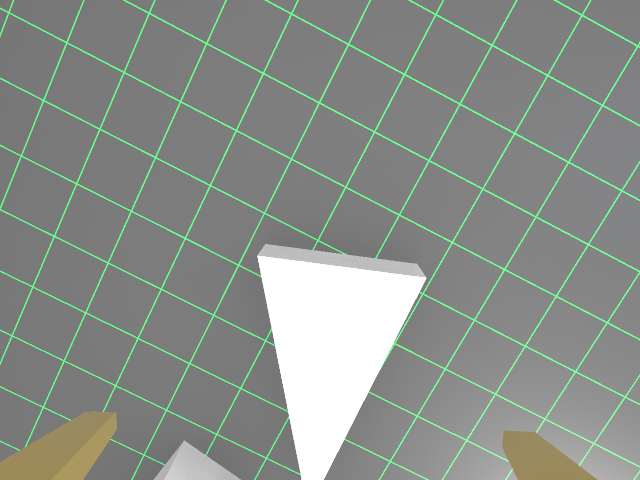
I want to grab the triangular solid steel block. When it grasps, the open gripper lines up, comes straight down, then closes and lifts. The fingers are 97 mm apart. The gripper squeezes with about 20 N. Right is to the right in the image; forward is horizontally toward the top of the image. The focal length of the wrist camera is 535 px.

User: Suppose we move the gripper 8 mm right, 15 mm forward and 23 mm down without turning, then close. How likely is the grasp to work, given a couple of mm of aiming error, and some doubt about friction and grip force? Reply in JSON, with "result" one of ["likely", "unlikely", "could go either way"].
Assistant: {"result": "likely"}

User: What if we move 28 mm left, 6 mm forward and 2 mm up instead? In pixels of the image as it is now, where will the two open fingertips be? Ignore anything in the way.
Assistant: (0, 401) and (392, 419)

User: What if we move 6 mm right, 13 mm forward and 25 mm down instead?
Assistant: (167, 338) and (499, 352)
